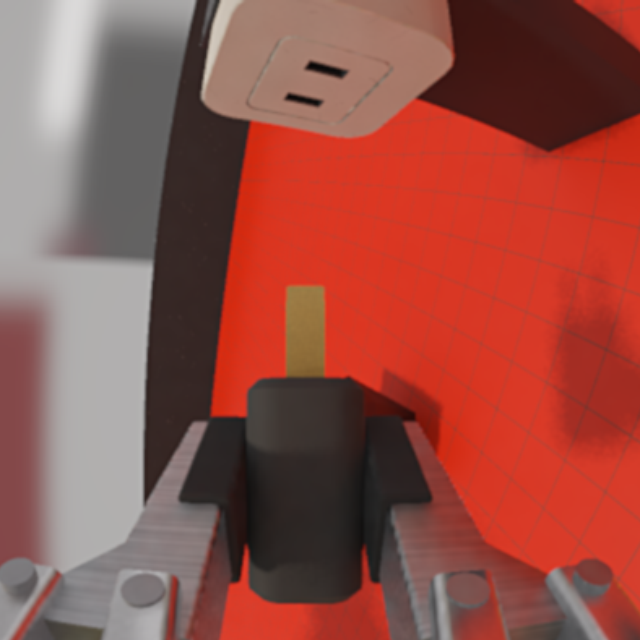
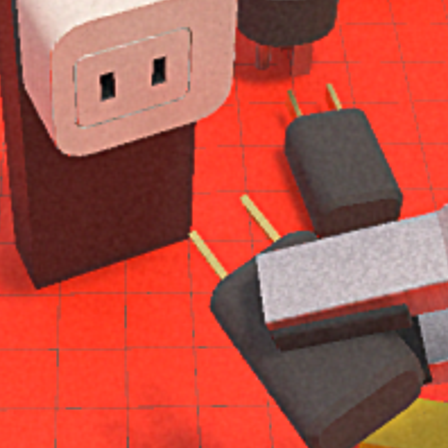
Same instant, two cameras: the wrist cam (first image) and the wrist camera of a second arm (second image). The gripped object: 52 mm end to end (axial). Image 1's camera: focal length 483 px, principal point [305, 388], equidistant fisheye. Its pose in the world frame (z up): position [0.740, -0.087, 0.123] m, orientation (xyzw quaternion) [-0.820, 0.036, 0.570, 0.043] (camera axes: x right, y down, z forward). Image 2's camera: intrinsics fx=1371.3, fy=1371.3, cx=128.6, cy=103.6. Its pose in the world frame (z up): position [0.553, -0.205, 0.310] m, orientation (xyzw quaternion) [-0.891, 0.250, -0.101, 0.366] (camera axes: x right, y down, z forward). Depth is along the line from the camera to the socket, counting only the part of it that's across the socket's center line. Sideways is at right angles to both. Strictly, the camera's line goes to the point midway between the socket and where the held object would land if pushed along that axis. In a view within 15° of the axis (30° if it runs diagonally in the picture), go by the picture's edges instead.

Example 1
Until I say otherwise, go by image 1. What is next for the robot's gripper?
Swing the gripped object's back end 2° left and 6° farther from the camera, pivoting on its tip. Roll it 20° clockwise, as seen from its back end. Then slide it straight in.
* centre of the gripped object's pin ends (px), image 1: [305, 296]
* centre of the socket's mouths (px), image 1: [314, 85]
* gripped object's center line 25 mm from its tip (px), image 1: [305, 435]
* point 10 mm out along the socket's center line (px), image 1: [312, 125]
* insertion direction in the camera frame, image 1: [0.04, -1.00, -0.02]
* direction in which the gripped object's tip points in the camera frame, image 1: [0.00, -1.00, 0.07]
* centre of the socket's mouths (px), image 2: [133, 78]
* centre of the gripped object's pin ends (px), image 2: [220, 220]
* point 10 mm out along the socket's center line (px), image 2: [151, 107]
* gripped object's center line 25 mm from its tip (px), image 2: [288, 308]
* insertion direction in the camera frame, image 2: [-0.39, -0.65, 0.65]
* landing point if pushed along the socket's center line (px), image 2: [133, 78]
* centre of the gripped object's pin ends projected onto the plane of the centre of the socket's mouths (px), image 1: [314, 85]
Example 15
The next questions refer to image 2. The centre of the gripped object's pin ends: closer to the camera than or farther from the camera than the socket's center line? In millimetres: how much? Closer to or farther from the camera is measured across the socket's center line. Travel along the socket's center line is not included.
0.1 mm closer
